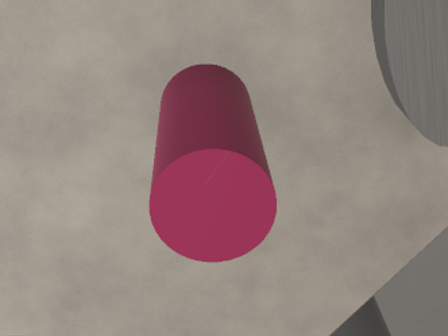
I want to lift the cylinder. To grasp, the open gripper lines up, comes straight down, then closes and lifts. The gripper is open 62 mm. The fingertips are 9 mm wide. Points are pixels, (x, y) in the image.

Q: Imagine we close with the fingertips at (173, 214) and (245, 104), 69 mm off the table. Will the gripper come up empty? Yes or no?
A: No
